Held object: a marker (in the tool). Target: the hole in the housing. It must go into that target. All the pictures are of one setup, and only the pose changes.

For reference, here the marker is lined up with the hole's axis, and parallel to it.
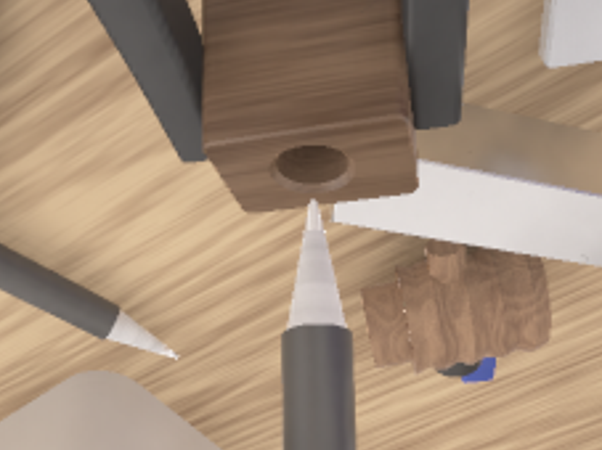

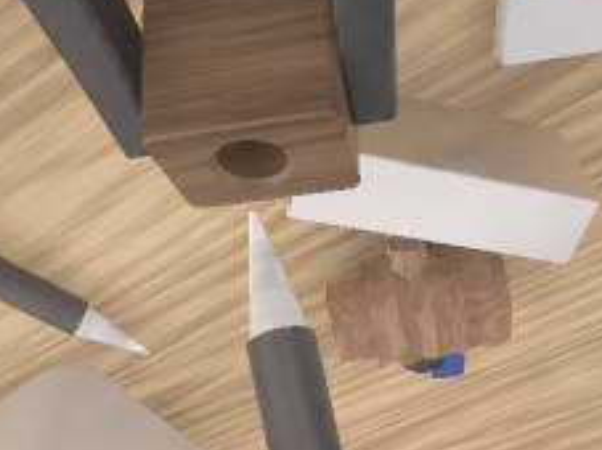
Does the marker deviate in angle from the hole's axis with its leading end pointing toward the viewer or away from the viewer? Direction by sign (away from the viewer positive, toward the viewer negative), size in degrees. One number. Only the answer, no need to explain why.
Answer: +3.2

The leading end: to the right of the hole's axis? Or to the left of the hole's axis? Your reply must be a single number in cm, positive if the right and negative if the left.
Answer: -0.01

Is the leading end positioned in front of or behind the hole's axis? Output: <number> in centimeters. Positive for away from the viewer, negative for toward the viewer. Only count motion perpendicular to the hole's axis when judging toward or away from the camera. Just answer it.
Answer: 0.00

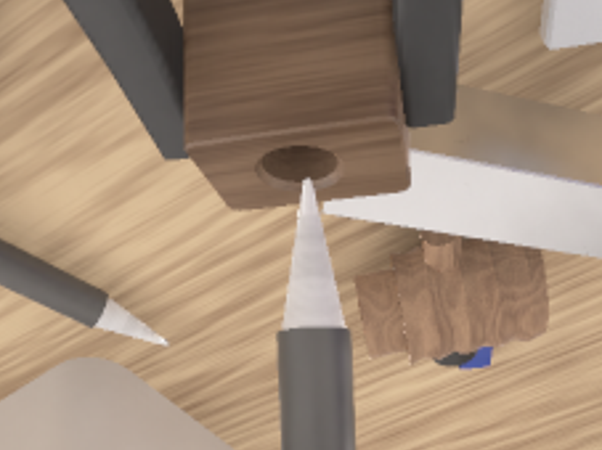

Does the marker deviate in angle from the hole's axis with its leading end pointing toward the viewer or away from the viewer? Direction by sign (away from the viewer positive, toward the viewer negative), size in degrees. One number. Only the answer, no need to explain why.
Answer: -7.3

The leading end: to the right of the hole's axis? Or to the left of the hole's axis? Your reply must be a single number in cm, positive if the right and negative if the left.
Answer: +0.14

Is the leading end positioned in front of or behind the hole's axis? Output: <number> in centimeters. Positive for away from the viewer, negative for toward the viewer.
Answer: -0.61

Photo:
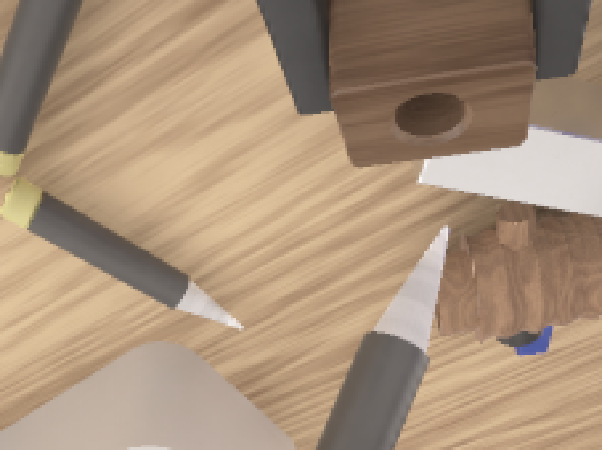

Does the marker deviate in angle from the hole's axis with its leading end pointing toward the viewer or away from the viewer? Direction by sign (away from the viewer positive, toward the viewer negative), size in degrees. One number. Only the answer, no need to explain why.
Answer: +6.6

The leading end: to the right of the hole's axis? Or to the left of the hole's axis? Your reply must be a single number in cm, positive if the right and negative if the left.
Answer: +0.22

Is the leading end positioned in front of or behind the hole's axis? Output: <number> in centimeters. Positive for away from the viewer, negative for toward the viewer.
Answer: -0.02

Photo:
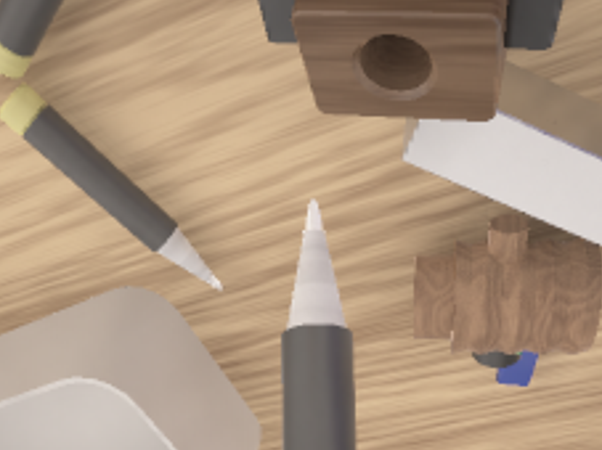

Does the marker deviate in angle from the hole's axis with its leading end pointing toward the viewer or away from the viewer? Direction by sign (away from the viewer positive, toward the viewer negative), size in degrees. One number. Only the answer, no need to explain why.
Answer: -1.3

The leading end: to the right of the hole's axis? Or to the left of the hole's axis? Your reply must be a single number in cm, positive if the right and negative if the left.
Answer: -1.05

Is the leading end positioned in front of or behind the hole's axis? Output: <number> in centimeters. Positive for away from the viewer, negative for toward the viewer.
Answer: +0.66

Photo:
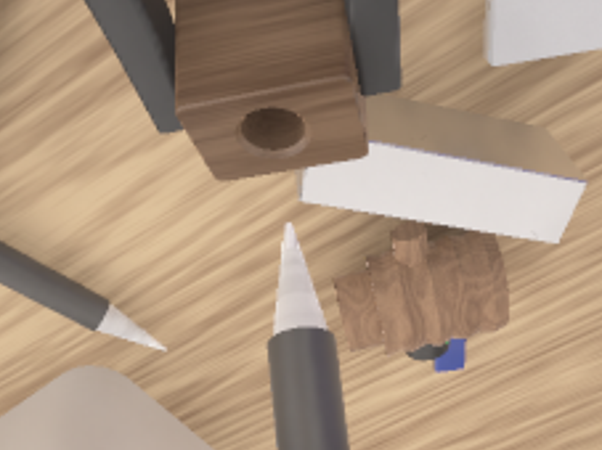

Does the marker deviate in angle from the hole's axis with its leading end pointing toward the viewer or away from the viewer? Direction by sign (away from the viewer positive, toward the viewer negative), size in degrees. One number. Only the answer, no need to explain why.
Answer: +4.3

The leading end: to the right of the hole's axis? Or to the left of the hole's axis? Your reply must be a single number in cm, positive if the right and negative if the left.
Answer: +0.27

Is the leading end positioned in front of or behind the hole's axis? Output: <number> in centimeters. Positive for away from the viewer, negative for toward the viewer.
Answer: -0.63

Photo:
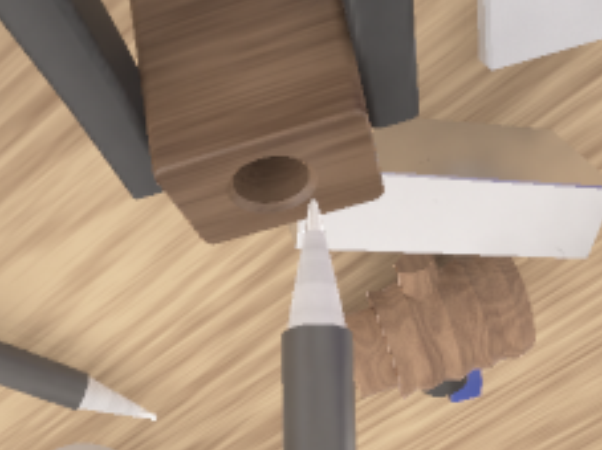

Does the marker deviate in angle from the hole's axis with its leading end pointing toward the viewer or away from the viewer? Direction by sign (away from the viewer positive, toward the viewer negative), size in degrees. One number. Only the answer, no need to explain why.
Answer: -4.1

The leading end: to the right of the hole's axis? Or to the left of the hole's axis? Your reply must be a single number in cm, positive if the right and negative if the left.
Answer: +0.77

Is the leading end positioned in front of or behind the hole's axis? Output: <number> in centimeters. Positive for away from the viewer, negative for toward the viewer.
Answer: +0.74

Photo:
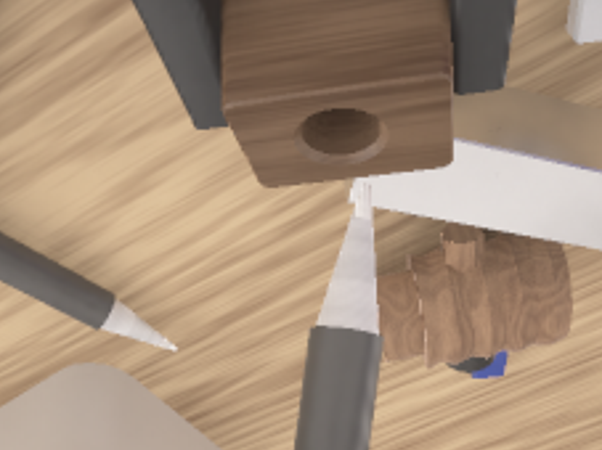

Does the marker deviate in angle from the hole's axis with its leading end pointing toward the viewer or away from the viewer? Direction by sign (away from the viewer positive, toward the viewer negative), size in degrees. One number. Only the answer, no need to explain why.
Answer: -9.6

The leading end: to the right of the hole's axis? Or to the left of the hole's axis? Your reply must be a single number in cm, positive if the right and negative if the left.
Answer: +0.47

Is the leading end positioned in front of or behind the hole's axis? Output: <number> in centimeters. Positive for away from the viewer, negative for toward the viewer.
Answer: +0.21
